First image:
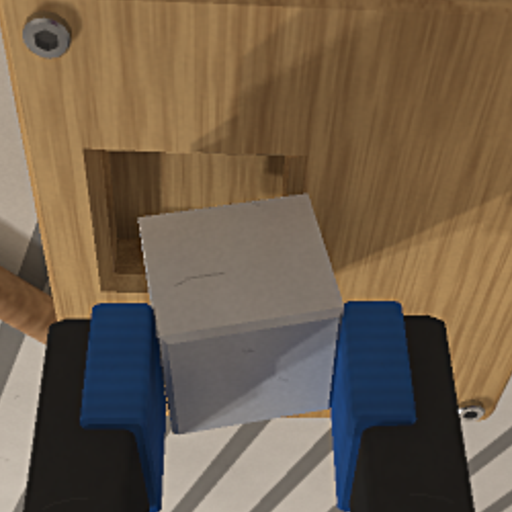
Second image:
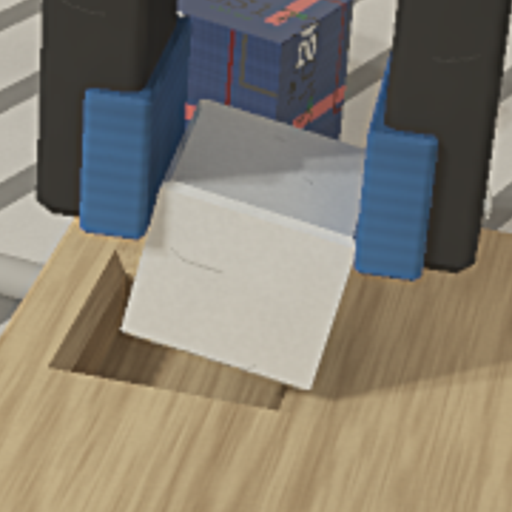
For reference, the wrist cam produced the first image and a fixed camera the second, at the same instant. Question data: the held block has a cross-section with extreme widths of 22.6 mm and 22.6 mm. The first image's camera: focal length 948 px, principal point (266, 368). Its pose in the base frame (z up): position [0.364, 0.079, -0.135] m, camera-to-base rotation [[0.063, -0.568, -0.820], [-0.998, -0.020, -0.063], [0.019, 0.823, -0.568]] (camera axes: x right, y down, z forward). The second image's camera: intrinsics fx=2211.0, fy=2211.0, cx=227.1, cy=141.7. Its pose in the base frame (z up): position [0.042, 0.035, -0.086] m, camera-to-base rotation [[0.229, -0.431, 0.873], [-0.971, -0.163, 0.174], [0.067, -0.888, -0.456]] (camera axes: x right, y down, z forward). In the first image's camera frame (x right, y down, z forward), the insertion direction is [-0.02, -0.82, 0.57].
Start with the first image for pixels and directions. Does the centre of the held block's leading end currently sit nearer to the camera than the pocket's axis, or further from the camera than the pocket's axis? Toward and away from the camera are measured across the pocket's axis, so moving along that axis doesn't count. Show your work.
The first image: leading end at (225, 258), pocket at (195, 229)
The second image: leading end at (231, 315), pocket at (198, 326)
Let g be the gap along the axis, d the offset away from the first image's camera, and s the offset to the right in the first image
s ≈ 4.2 mm
In the first image it looks 3.8 mm out along the axis: 0.73 g + 0.68 d - 0.01 s = 3.8
In the second image it looks 1.6 mm out along the axis: 0.85 g - 0.52 d - 0.11 s = 1.6
Solving: g = 3.6 mm, d = 1.8 mm
=> further
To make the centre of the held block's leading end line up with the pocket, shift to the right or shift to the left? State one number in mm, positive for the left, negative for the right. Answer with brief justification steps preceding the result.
Leading end at (225, 258), pocket at (195, 229)
Gap along the axis ≈ 3.6 mm
Pushed straight in, it lands at (225, 239)
Its miss has a component of 29.5 px to the right
Scale that way ≈ 7.03 px/mm
Offset = 29.5 / 7.03 = 4.2 mm
=> 4.2
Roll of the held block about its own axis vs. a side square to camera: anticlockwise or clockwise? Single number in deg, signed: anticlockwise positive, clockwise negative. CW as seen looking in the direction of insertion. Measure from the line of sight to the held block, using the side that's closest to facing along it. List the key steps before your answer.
Across its leading end, its midline runs from (151, 269) to (297, 247)
Square to the camera, that would run from (152, 275) to (297, 240)
So it's rolled about 7° clockwise
=> -7
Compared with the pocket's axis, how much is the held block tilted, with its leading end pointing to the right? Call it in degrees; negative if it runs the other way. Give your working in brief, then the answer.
Leading end at (225, 258)
20 mm back along its center line: (252, 372)
If it were straight, that would be at (224, 374)
The difference has a component of 28.4 px to the right
At about 7.72 px/mm, that's 28.4 / 7.72 = 3.7 mm
Its tail end leans asin(3.7 / 20) = 11° that way, so its leading end points to the left
=> -11
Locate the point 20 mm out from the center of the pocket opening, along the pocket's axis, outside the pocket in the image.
(192, 343)
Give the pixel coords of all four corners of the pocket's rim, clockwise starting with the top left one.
(99, 160), (291, 166), (277, 288), (113, 283)
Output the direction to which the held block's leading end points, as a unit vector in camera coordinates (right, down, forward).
[-0.20, -0.81, 0.55]
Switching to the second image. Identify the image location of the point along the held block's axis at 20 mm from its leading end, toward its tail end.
(274, 173)
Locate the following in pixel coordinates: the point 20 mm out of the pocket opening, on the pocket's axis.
(209, 180)
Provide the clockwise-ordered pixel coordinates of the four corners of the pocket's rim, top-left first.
(126, 259), (320, 293), (278, 400), (68, 361)
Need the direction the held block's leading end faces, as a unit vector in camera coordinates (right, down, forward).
[-0.25, 0.85, 0.47]
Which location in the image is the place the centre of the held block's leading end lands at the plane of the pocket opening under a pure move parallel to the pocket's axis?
(229, 340)
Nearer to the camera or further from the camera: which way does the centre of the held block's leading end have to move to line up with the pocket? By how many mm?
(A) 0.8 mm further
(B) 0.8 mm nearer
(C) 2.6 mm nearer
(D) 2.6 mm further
D
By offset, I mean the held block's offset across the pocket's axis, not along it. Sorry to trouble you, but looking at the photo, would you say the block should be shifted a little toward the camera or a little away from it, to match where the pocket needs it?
away
